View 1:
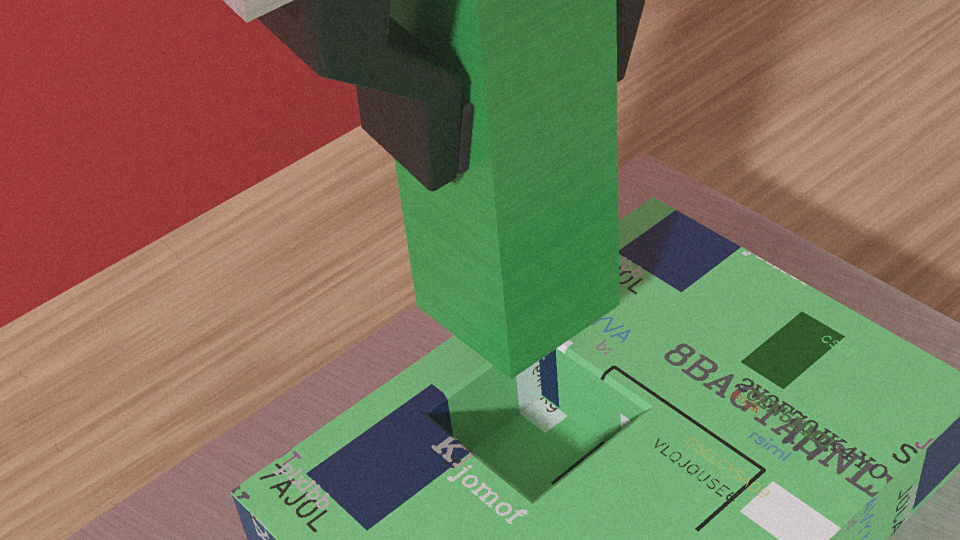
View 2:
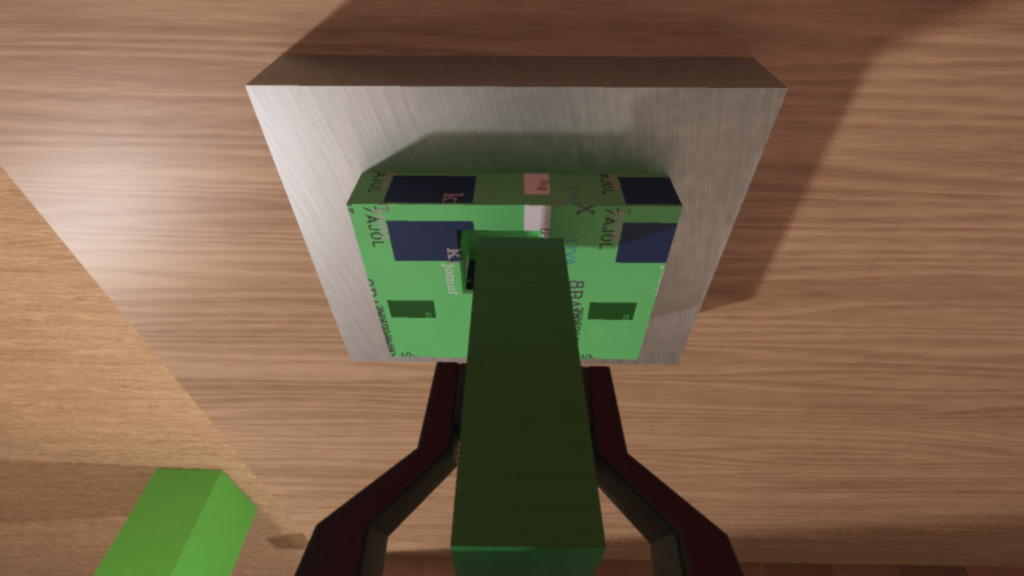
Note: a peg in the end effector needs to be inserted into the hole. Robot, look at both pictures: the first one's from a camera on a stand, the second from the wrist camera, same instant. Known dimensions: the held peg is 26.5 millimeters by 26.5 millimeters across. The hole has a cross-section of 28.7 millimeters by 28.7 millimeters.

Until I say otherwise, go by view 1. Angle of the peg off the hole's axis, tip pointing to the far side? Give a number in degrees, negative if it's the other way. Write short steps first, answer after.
Tip at [517, 305]
50 mm back along its center line: [498, 74]
If it were straight, that would be at [497, 78]
The difference has a component of 3.4 px to the far side
At about 3.56 px/mm, that's 3.4 / 3.56 = 1.0 mm
Its tail end leans asin(1.0 / 50) = 1° that way, so its tip points to the near side
Answer: -1
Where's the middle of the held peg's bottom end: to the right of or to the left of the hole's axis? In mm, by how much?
1.6 mm left
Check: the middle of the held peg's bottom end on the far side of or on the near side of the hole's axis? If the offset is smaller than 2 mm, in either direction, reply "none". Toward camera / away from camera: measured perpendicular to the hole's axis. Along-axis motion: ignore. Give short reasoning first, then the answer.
View 1: tip at [517, 305], hole at [534, 408]
View 2: tip at [519, 269], hole at [501, 263]
Let g be the gap along the axis, d the offset away from view 1's camera, and s the offset to the right in view 1
s ≈ -1.6 mm
In view 1 it looks 19.1 mm out along the axis: 0.66 g + 0.75 d = 19.1
In view 2 it looks 1.8 mm out along the axis: 0.65 g - 0.61 d + 0.46 s = 1.8
Solving: g = 15.2 mm, d = 12.1 mm
Answer: far side
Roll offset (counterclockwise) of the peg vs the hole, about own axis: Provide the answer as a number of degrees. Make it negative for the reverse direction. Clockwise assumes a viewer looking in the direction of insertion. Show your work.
Across its tip, its midline runs from [462, 341] to [569, 271]
Matched to the hole, that would run from [463, 342] to [568, 270]
So it's rolled about 1° clockwise
Answer: -1
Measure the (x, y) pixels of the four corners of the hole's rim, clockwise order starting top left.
[426, 410], [536, 330], [645, 406], [532, 497]
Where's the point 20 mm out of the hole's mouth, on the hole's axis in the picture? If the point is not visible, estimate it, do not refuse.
[528, 332]
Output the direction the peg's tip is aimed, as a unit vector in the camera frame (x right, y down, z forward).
[0.08, 0.75, 0.66]
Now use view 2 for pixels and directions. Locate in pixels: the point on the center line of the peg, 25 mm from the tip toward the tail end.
[520, 325]
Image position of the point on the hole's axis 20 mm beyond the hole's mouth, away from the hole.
[499, 302]
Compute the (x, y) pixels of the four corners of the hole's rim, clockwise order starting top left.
[459, 231], [542, 232], [538, 292], [465, 291]
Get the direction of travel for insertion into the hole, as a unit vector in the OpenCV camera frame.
[0.01, -0.68, 0.73]
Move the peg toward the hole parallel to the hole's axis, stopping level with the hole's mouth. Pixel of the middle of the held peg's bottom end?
[519, 241]
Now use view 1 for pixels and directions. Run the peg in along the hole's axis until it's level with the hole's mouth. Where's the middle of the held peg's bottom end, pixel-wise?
[522, 362]
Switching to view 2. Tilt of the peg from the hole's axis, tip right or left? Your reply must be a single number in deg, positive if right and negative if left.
-1
